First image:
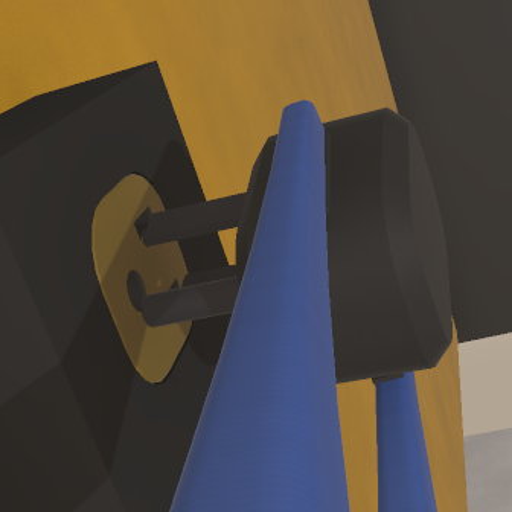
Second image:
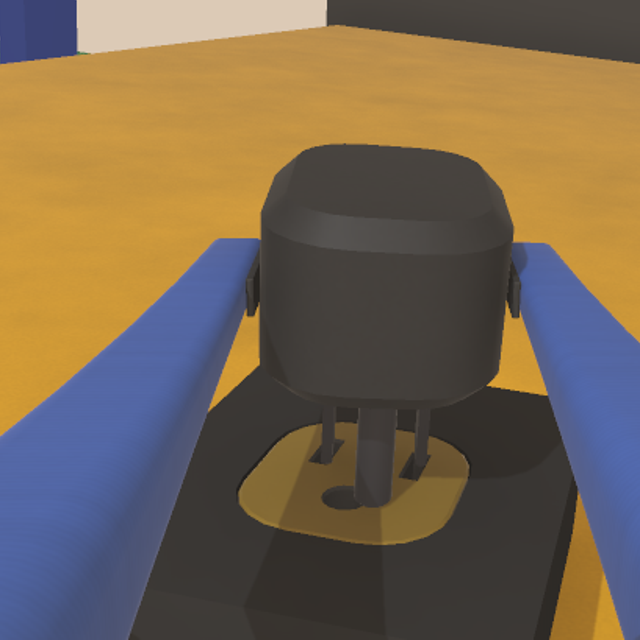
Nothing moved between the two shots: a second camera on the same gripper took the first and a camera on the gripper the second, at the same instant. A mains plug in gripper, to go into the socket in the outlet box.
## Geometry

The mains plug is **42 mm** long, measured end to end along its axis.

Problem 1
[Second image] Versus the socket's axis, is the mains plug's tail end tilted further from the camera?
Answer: No
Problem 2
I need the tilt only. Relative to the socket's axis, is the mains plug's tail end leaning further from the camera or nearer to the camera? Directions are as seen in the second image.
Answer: Nearer
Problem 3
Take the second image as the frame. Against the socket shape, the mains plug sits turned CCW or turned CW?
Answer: CCW
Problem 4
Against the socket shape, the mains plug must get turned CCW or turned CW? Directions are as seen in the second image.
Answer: CW
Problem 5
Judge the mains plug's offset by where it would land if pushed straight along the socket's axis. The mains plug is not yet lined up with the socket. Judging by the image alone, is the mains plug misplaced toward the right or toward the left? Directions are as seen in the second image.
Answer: Toward the right
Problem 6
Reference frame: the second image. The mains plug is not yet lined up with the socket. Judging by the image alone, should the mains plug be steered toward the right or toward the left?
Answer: Toward the left
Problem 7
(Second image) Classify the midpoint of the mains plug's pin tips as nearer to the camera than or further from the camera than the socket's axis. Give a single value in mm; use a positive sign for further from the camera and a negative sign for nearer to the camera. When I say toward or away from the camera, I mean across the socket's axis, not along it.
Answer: -0.5
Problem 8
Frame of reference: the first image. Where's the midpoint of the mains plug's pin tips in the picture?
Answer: (157, 284)
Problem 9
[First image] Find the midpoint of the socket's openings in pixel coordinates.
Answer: (149, 273)
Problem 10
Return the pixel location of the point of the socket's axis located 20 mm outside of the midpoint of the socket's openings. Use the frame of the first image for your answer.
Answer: (276, 242)
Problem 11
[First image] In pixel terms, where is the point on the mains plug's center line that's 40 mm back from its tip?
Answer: (419, 230)
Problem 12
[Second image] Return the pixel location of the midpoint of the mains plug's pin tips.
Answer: (373, 474)
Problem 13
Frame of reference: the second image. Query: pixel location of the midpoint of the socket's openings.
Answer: (359, 475)
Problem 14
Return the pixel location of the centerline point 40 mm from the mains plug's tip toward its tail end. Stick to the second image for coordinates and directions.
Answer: (390, 190)
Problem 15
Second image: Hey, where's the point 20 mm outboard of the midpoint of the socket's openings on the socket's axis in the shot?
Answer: (367, 338)
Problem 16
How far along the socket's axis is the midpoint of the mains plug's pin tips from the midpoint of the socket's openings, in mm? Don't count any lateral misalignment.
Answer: 0.6 mm
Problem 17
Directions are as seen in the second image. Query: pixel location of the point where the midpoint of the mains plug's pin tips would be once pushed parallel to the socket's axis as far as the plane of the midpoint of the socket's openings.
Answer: (373, 478)
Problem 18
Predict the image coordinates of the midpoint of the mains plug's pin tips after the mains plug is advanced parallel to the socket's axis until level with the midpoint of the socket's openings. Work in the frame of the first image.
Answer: (153, 284)
